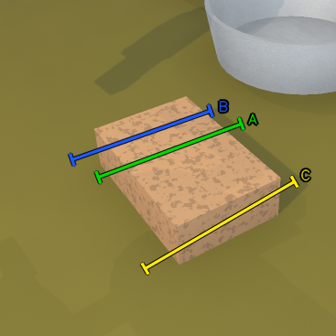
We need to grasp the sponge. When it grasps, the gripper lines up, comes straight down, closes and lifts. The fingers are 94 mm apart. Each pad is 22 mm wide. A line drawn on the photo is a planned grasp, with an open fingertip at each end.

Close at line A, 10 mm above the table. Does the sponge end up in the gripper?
Yes
